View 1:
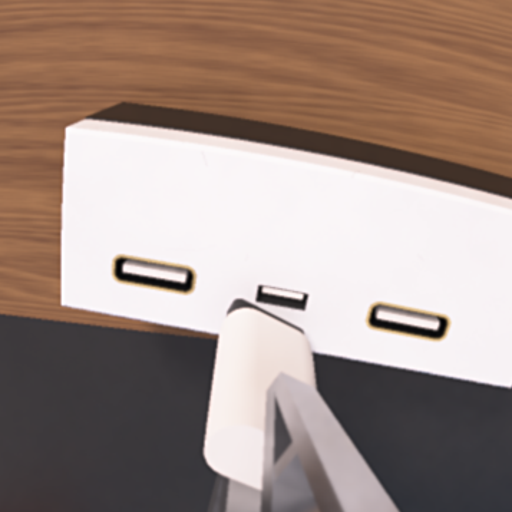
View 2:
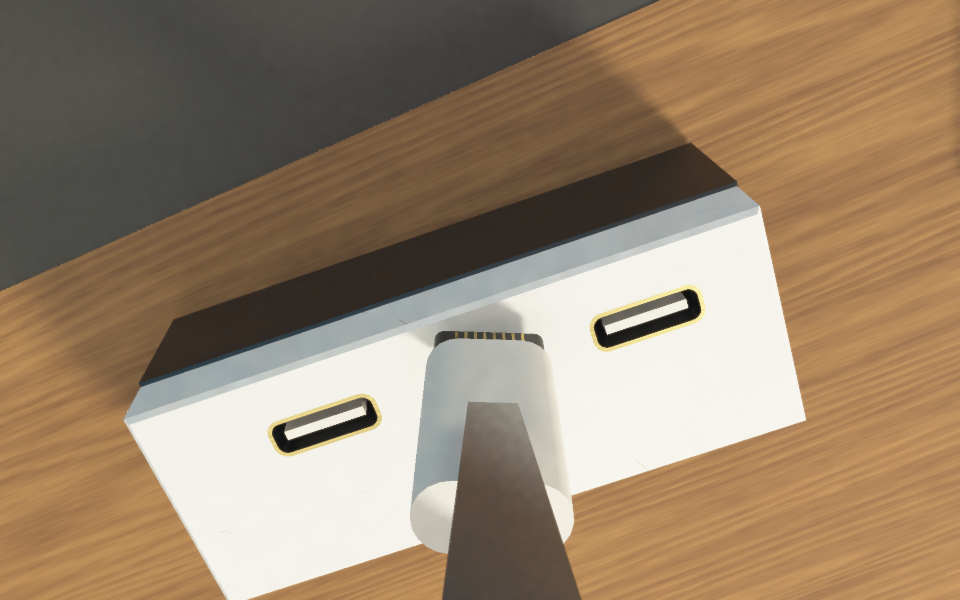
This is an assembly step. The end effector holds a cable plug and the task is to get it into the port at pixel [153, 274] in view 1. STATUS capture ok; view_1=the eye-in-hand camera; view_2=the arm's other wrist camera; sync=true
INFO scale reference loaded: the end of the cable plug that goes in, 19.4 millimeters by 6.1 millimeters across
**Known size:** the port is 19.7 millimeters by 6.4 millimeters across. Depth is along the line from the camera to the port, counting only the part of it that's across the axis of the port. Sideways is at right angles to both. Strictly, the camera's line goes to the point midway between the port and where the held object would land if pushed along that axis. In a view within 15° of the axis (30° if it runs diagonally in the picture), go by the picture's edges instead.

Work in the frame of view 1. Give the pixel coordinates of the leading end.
(266, 323)
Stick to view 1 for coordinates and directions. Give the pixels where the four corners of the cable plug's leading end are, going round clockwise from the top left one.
(236, 294), (307, 330), (294, 349), (224, 315)
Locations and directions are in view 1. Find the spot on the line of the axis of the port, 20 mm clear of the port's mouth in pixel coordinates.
(129, 312)
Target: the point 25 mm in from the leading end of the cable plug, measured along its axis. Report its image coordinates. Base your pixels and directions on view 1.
(266, 383)
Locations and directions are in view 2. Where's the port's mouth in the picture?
(647, 318)
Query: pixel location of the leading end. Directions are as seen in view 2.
(488, 346)
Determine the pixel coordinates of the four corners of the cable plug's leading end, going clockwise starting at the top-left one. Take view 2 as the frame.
(434, 329), (544, 333), (541, 363), (434, 360)
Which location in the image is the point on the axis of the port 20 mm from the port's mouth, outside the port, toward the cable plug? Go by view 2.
(677, 369)
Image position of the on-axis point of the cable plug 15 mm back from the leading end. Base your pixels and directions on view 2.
(489, 389)
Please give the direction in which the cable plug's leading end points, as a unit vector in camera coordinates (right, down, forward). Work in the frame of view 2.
[0.00, -0.42, 0.91]
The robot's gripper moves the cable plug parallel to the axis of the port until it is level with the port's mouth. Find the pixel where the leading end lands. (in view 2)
(487, 340)
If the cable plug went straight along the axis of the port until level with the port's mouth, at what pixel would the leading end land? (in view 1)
(267, 317)
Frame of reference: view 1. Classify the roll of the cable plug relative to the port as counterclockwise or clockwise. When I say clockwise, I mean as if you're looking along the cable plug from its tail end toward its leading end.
clockwise
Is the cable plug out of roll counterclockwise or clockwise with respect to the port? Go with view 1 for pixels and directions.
clockwise
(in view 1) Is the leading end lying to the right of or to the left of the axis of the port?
right
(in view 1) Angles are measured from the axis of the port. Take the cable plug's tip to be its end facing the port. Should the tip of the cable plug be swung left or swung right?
It should be swung right.
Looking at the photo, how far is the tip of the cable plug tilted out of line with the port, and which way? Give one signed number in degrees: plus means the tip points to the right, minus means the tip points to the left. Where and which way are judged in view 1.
-4°
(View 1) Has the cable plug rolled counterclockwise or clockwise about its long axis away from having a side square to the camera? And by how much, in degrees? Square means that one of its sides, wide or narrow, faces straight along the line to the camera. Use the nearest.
clockwise, 30 deg
